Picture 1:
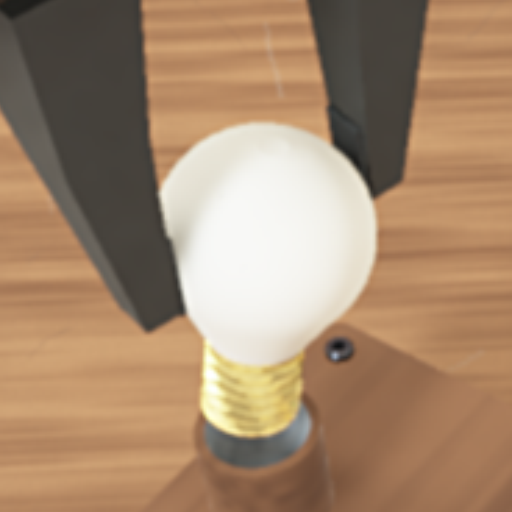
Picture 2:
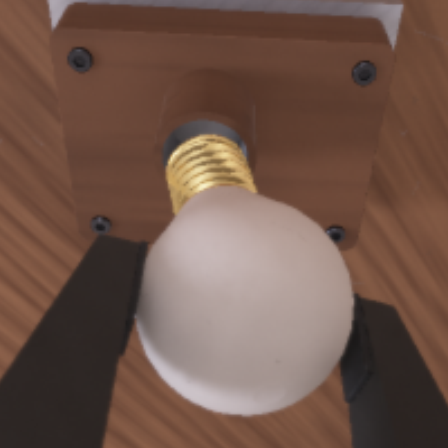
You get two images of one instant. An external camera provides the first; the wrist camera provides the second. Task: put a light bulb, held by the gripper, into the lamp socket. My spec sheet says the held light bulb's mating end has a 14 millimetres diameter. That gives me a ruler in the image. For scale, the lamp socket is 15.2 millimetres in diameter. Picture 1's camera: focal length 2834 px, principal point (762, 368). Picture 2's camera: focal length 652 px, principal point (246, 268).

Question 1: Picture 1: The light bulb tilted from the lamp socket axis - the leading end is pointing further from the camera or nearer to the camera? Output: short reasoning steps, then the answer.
If it were straight, the light bulb would be seen about 42° from end-on
It's seen about 48° from end-on
Its rear end leans 48 - 42 = 6° further from the camera, so its leading end points nearer to the camera
=> Nearer
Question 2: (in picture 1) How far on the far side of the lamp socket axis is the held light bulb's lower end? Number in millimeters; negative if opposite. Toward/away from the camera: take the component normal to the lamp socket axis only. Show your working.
Picture 1: leading end at (250, 406), lamp socket at (257, 428)
Picture 2: leading end at (205, 166), lamp socket at (204, 158)
Let g be the gap along the axis, d the offset away from picture 1's camera, and s the offset to the right in picture 1
s ≈ -0.4 mm
In picture 1 it looks 3.2 mm out along the axis: 0.66 g + 0.75 d = 3.2
In picture 2 it looks 1.3 mm out along the axis: 0.53 g - 0.66 d + 0.52 s = 1.3
Solving: g = 3.9 mm, d = 0.8 mm
=> 0.8
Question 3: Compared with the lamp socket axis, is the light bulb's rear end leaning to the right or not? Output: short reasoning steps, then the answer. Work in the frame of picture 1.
Leading end at (250, 406)
30 mm back along its center line: (264, 243)
If it were straight, that would be at (220, 261)
The difference has a component of 47.3 px to the right
At about 7.46 px/mm, that's 47.3 / 7.46 = 6.3 mm
Its rear end leans asin(6.3 / 30) = 12° that way, so its leading end points to the left
=> Yes
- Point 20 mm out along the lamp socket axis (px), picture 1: (237, 334)
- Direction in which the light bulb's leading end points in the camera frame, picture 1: [-0.18, 0.75, 0.64]
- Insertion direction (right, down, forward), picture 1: [0.00, 0.66, 0.75]
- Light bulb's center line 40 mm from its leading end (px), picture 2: (257, 352)
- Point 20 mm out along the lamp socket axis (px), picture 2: (198, 228)
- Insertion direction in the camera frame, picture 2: [0.00, -0.67, 0.75]
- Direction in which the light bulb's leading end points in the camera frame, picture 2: [-0.21, -0.71, 0.67]
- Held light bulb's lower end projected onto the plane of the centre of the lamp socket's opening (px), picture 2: (206, 154)
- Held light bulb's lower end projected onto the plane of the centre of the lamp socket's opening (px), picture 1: (253, 423)
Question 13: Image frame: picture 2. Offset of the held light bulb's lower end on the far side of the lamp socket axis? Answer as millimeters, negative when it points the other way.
-0.9
